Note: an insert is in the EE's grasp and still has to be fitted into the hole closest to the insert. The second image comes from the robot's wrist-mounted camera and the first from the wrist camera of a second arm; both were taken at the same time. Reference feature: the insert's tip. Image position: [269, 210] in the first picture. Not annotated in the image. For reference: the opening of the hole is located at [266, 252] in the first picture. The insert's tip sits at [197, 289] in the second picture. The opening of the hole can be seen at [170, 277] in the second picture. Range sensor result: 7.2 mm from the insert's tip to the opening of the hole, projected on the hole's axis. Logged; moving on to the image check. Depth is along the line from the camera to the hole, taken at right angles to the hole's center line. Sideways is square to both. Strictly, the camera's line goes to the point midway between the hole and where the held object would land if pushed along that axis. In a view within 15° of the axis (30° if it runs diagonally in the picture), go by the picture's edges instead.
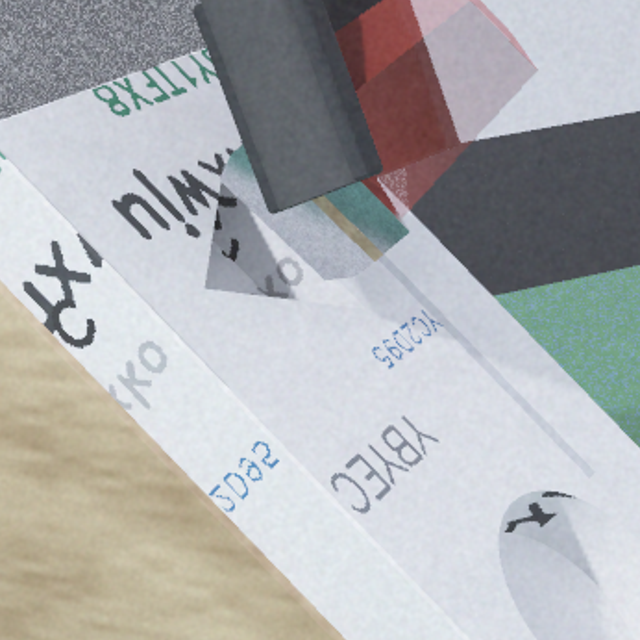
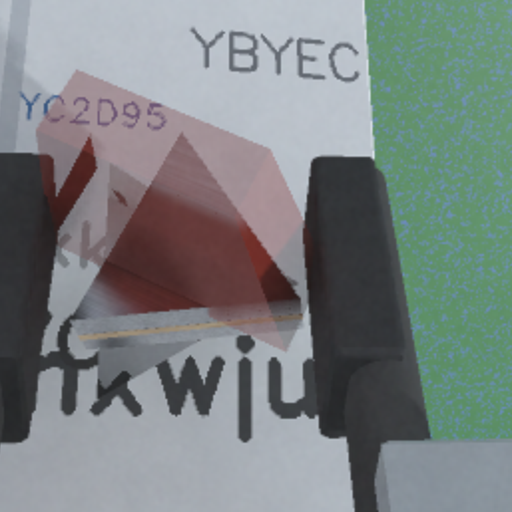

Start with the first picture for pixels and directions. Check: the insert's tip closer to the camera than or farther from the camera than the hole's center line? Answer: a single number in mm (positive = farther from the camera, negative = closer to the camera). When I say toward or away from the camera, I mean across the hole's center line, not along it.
-2

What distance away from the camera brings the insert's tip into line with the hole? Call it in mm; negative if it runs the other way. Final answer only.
2

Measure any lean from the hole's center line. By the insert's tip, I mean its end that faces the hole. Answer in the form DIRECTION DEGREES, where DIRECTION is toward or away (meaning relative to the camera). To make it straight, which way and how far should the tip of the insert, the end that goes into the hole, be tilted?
away 17

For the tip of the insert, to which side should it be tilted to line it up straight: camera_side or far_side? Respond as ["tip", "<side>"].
["tip", "far_side"]

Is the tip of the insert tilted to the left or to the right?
The tip is tilted to the left.

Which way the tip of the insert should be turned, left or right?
It should be turned to the right.

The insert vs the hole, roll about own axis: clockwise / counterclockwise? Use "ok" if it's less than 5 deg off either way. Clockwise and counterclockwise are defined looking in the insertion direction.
Clockwise

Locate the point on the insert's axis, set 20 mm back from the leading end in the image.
[366, 125]

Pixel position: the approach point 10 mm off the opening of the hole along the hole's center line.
[301, 209]

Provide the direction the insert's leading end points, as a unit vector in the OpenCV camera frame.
[-0.75, 0.58, 0.31]

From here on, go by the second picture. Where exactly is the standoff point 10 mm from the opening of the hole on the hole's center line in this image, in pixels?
[184, 258]

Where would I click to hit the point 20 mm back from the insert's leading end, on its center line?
[179, 230]

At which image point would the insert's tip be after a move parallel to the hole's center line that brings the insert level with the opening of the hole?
[186, 302]

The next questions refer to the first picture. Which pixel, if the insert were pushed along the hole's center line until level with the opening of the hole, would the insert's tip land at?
[244, 241]

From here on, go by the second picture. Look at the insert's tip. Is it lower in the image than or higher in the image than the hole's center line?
Lower
